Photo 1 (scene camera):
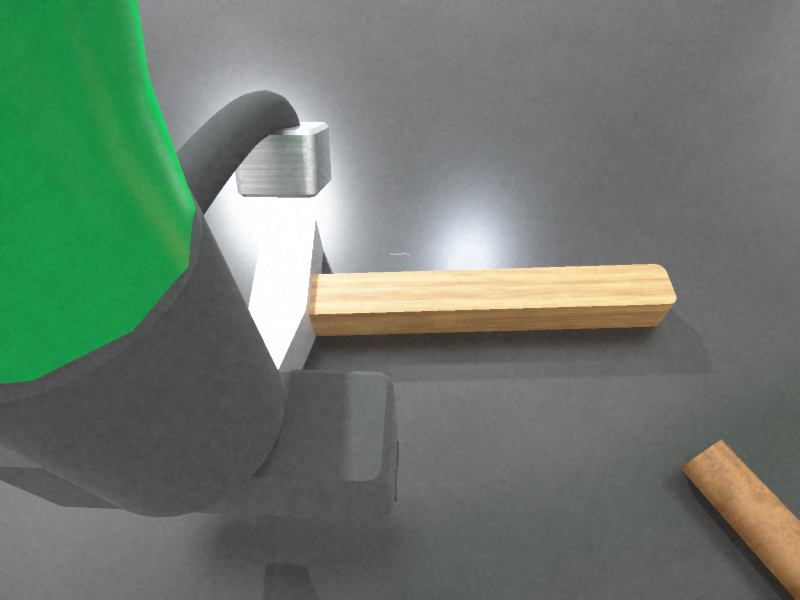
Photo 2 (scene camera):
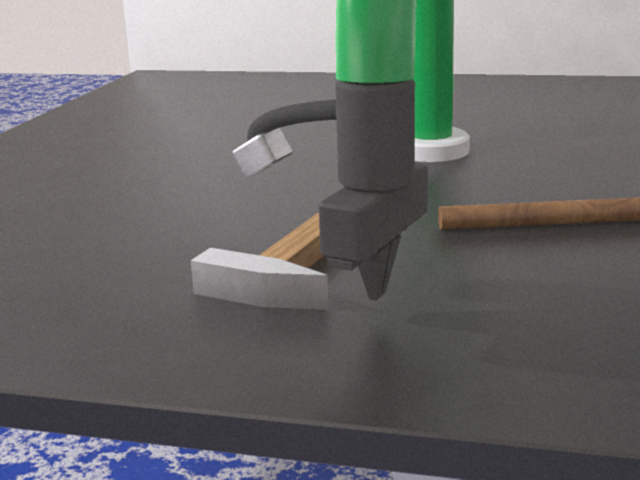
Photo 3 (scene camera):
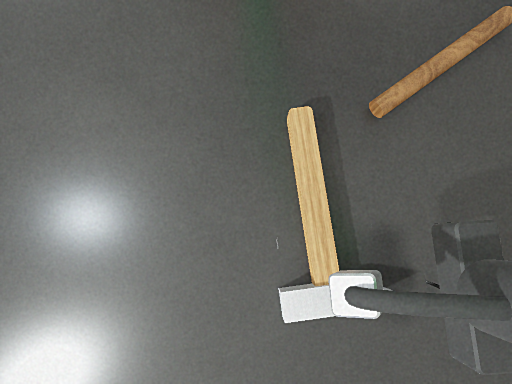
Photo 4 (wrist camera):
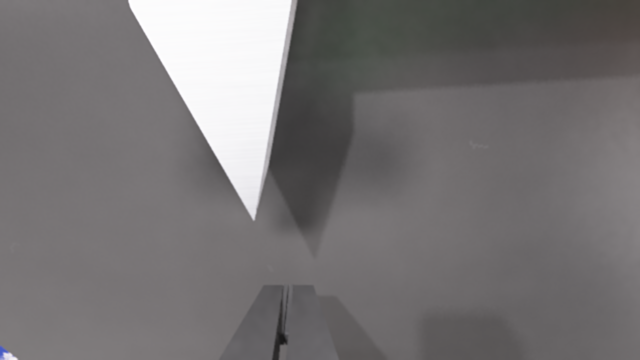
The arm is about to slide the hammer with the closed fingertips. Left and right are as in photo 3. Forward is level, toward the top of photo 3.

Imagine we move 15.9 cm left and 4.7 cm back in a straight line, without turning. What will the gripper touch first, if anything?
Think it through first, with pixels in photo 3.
Path of the gripper's tip: (428, 280) to (268, 330)
Height above the table: 1.6 cm to 1.6 cm
After 3.4 cm, a finger hits the hammer at (395, 291).
Answer: The hammer
